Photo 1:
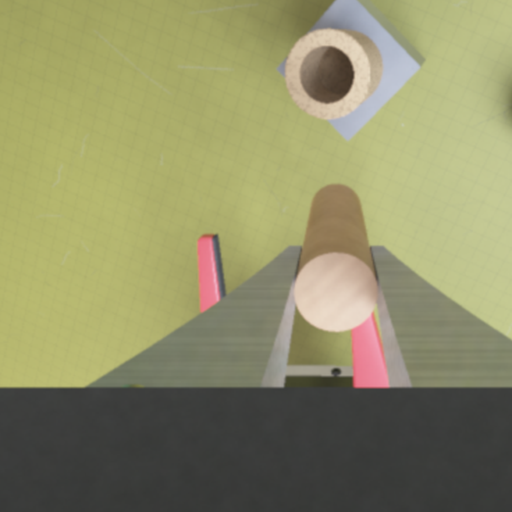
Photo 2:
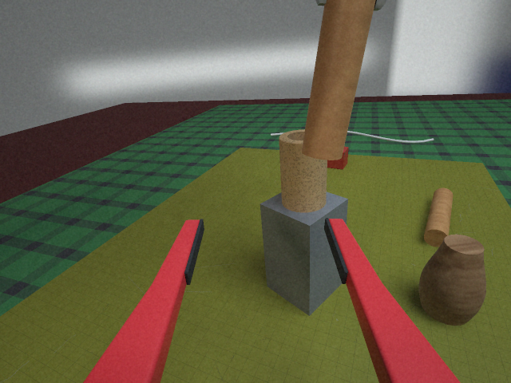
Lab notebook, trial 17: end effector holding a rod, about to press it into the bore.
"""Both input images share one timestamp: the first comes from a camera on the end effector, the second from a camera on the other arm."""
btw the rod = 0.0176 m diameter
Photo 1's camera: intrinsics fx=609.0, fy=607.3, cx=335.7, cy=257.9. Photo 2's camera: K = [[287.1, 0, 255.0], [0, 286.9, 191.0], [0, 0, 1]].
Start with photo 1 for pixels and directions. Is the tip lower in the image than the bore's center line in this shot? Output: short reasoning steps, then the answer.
Tip at (336, 208), bore at (326, 75)
Gap along the axis ≈ 4.0 mm
Pushed straight in, it lands at (338, 205)
Its miss has a component of 130.2 px toward the bottom of the picture
Scale that way ≈ 2.96 px/mm
Offset = 130.2 / 2.96 = 44.0 mm
Answer: yes
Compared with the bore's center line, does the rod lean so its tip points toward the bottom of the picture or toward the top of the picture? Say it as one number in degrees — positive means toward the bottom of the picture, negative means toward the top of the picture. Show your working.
Tip at (336, 208)
50 mm back along its center line: (336, 247)
If it were straight, that would be at (305, 258)
The difference has a component of 11.3 px toward the top of the picture
At about 3.52 px/mm, that's 11.3 / 3.52 = 3.2 mm
Its back end leans asin(3.2 / 50) = 4° that way, so its tip points toward the bottom of the picture
Answer: 4
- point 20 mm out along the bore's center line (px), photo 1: (314, 79)
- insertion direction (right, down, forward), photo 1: [0.17, -0.34, 0.93]
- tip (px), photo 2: (321, 154)
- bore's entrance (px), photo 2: (303, 135)
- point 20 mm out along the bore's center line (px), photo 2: (302, 100)
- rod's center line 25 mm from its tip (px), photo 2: (332, 94)
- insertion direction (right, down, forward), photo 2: [0.08, 0.89, 0.45]
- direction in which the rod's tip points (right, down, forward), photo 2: [-0.09, 0.91, 0.40]
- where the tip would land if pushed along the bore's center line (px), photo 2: (321, 162)
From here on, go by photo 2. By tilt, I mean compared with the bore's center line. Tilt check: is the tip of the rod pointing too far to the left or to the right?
left
